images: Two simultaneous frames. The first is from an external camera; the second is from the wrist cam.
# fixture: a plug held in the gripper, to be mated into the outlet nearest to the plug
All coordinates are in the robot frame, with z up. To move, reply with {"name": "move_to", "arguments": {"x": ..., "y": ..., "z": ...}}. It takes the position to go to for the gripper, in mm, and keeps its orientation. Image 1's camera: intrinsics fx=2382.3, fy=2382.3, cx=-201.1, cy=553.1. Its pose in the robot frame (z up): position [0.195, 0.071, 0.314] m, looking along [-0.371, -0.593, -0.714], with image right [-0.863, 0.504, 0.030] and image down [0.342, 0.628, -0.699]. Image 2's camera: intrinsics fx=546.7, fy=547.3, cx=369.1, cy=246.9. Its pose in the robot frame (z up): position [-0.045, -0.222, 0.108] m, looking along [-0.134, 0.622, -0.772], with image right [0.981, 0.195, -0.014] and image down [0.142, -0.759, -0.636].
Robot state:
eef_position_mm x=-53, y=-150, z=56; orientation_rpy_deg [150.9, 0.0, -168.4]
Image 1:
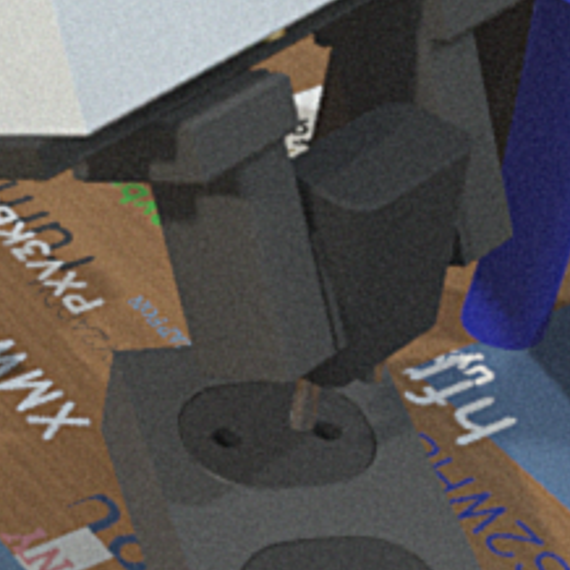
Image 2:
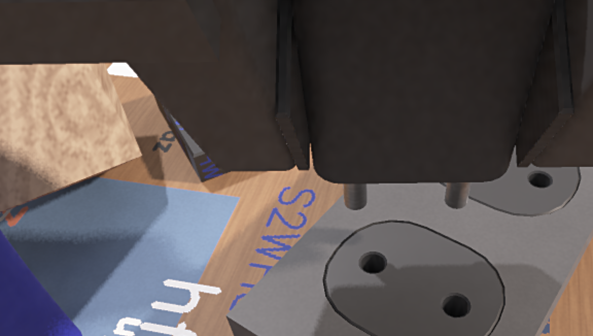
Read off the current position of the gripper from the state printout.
x=-53, y=-150, z=56
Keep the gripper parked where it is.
{"name": "move_to", "arguments": {"x": -53, "y": -150, "z": 56}}
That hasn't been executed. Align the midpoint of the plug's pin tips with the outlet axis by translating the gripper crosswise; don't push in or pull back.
{"name": "move_to", "arguments": {"x": -50, "y": -159, "z": 56}}
